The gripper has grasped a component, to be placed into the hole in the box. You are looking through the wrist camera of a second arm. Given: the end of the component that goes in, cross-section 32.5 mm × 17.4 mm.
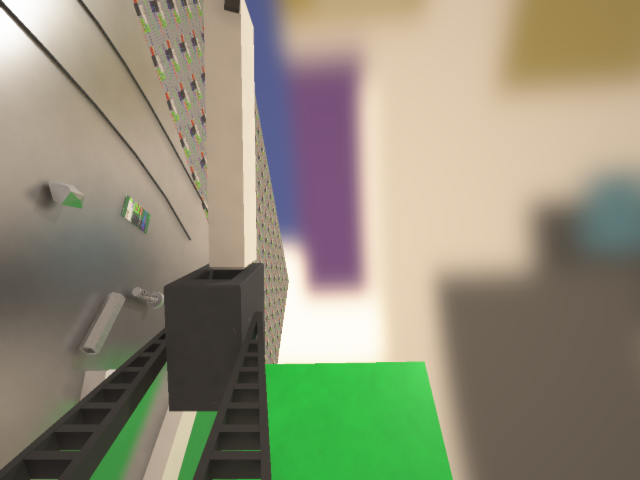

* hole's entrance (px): (221, 272)
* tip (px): (235, 265)
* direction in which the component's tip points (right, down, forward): [0.00, 1.00, 0.06]
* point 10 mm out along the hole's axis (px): (220, 254)
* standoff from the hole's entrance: 3.8 mm
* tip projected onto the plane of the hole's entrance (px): (235, 272)
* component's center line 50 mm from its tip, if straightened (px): (232, 171)

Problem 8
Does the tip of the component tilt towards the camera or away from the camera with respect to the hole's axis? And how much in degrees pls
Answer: towards, 2°

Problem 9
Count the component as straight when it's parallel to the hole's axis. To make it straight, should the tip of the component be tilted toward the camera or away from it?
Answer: The tip should be tilted 2° away from the camera.

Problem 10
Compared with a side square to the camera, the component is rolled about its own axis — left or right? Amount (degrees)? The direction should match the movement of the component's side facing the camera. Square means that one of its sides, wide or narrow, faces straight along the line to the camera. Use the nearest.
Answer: left, 14°

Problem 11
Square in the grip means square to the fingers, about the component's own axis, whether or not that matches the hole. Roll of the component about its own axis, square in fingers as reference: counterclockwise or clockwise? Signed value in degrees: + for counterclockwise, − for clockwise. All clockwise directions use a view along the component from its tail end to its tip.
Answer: -15

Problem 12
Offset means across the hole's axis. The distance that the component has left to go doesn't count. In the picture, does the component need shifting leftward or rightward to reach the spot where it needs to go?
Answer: It needs shifting leftward.

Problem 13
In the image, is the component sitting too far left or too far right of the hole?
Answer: Right
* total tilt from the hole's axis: 2°
